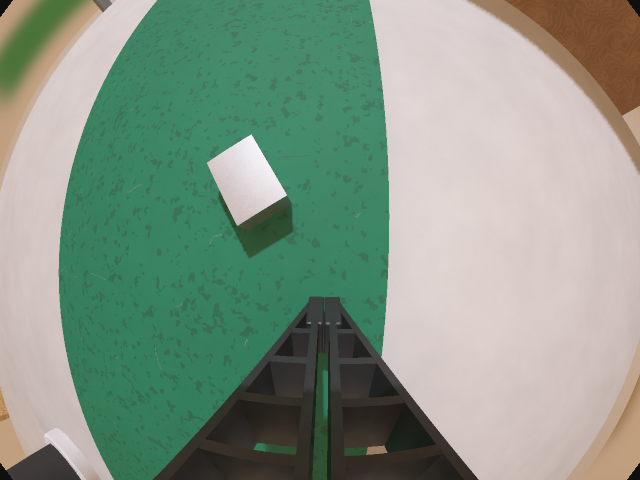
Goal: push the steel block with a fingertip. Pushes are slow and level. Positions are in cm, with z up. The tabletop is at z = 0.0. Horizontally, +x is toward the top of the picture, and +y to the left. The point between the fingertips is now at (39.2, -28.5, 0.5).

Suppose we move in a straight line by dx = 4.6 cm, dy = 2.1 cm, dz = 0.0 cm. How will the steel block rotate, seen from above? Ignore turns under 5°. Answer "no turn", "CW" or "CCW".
CCW
